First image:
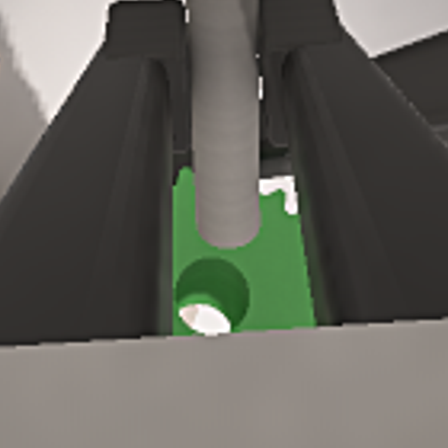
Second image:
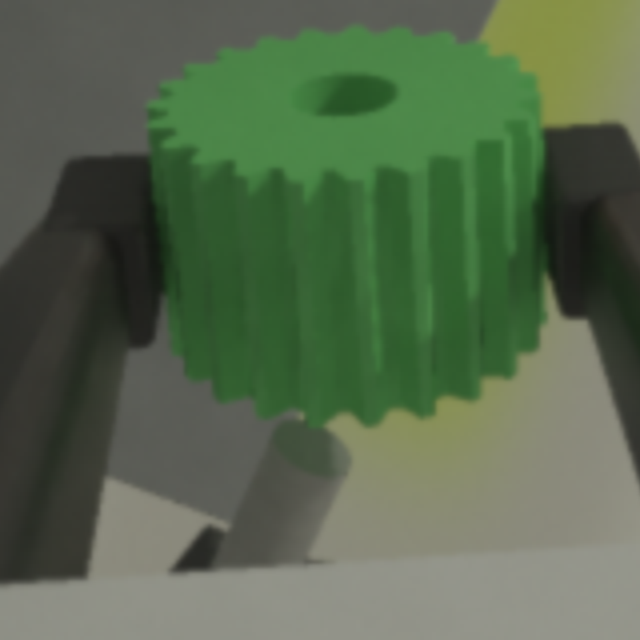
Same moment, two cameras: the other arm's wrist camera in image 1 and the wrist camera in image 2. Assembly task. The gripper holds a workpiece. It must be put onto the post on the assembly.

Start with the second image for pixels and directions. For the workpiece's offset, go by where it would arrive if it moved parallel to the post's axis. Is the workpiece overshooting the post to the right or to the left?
left
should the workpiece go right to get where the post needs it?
yes
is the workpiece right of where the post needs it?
no
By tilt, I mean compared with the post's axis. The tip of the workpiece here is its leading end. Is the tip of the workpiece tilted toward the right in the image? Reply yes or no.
yes
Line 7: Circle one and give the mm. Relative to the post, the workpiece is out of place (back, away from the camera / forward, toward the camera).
Back, away from the camera, 1.9 mm
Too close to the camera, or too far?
Too far.
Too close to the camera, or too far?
Too far.
